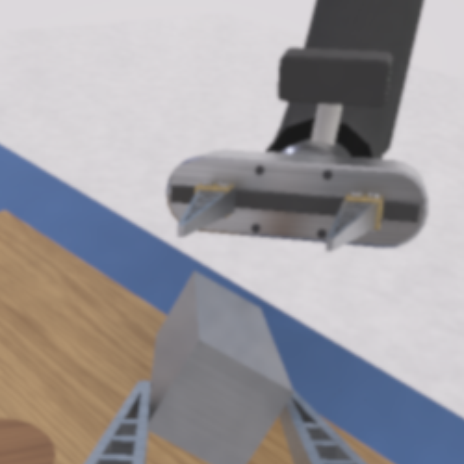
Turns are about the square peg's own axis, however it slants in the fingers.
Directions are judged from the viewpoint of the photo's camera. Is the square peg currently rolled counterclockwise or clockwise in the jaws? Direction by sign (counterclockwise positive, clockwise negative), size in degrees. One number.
-28
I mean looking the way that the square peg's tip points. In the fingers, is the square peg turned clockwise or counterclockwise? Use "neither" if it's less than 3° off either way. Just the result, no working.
Clockwise
